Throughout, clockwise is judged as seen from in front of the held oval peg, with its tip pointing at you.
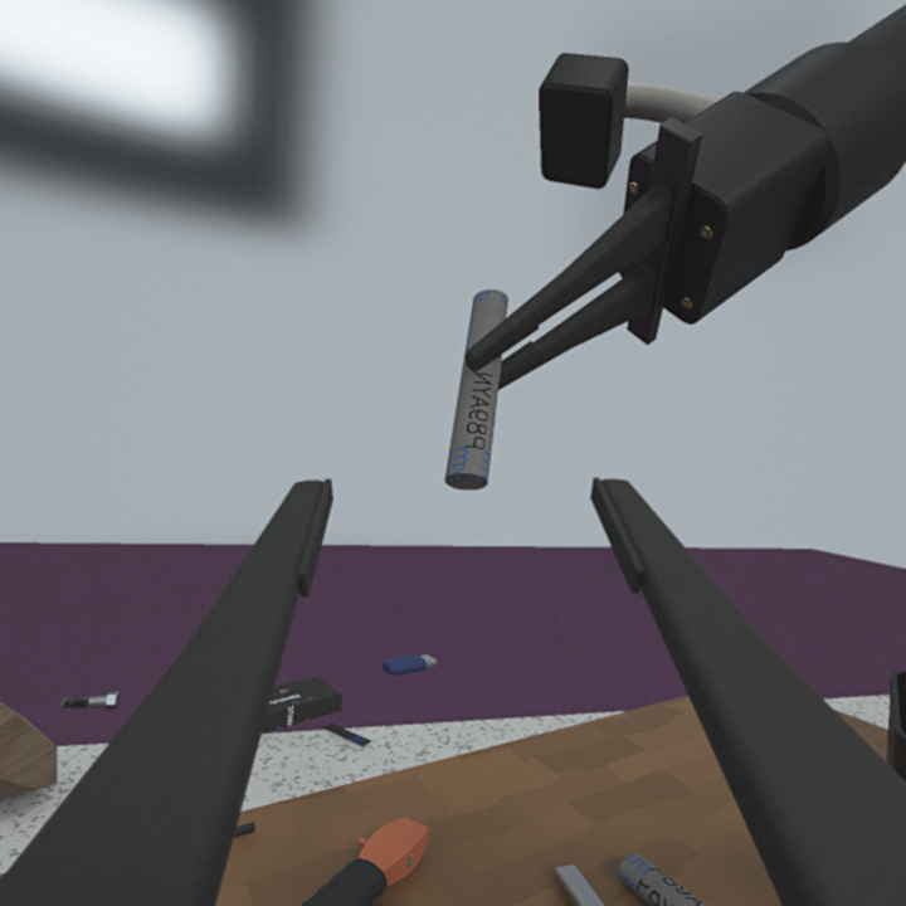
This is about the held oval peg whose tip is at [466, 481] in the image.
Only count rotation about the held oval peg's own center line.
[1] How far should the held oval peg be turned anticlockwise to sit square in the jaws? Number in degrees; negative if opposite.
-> -5
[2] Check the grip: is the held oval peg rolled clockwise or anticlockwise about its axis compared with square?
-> Anticlockwise
